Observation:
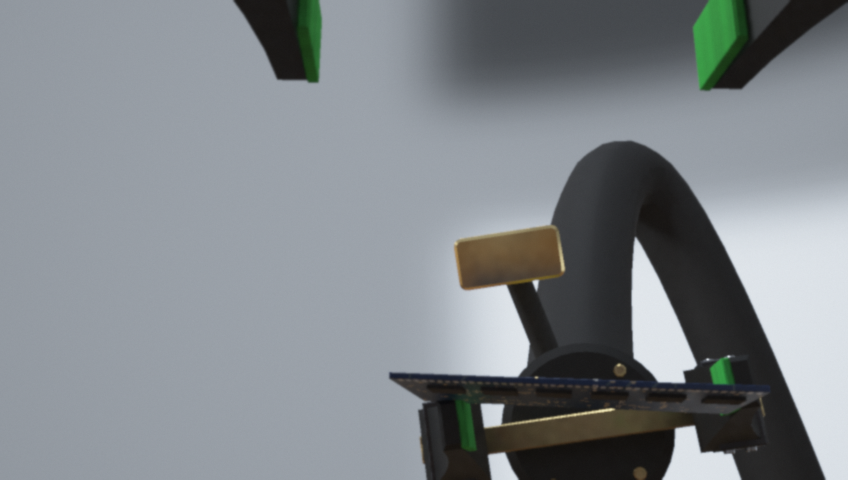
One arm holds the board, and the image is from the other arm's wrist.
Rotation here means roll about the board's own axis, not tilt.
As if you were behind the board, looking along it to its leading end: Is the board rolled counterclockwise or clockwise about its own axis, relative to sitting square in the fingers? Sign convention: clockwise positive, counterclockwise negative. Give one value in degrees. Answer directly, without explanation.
-11
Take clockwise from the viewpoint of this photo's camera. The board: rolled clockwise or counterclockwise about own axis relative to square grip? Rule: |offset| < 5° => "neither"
clockwise
